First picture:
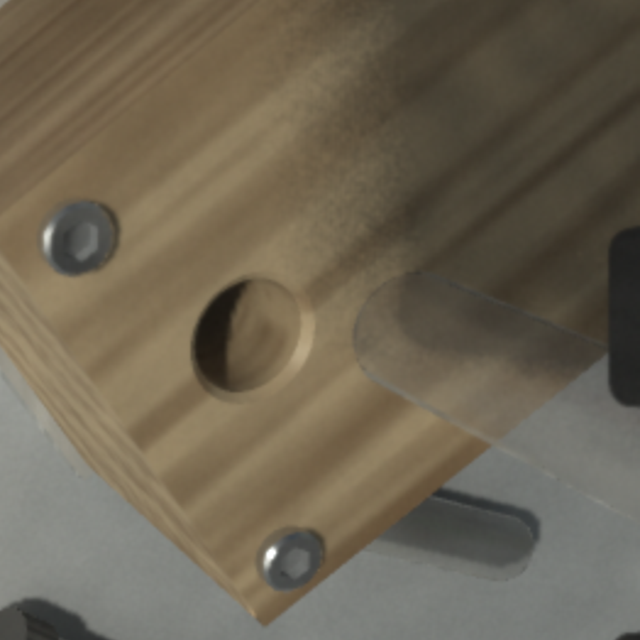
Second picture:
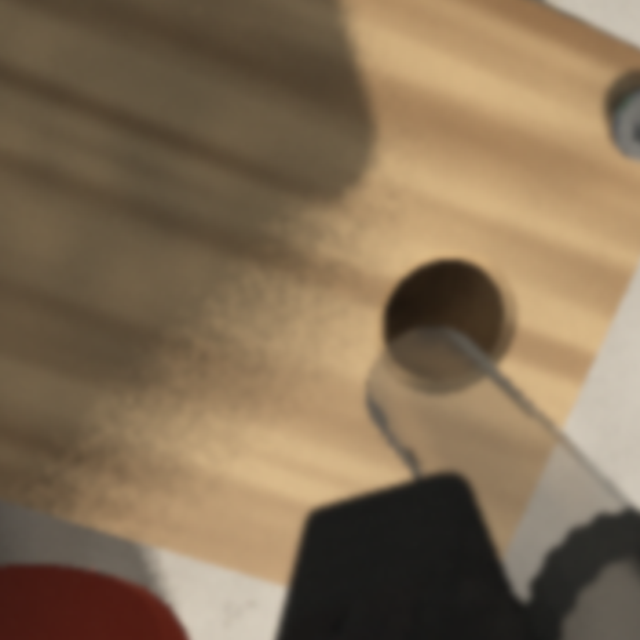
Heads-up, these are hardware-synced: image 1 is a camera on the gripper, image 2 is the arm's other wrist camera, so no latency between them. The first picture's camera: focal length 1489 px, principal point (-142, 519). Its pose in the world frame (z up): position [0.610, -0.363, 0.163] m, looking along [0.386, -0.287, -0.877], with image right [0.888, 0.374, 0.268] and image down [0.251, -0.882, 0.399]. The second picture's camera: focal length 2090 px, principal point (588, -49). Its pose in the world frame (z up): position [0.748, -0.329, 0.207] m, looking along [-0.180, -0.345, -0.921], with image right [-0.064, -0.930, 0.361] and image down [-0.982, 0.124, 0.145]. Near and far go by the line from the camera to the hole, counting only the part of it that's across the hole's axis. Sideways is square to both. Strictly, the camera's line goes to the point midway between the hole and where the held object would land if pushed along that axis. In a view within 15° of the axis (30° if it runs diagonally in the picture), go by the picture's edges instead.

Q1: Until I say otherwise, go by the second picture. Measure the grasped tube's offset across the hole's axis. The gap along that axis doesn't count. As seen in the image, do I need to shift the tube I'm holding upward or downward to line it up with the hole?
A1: downward

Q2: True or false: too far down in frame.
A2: False

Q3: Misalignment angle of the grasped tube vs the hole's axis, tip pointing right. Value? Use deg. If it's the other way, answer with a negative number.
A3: 0
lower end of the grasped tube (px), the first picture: (399, 325)
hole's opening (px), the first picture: (253, 338)
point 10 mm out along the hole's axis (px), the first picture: (313, 374)
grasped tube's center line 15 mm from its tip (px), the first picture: (527, 386)
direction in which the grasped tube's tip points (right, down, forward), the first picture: [-0.29, -0.40, 0.87]
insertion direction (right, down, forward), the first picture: [-0.27, -0.40, 0.88]
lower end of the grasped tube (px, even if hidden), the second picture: (423, 384)
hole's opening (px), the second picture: (446, 322)
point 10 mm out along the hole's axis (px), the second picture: (485, 362)
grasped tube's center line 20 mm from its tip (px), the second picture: (509, 481)
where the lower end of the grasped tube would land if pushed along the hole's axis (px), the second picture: (369, 320)
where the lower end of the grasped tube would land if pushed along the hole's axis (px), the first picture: (298, 276)
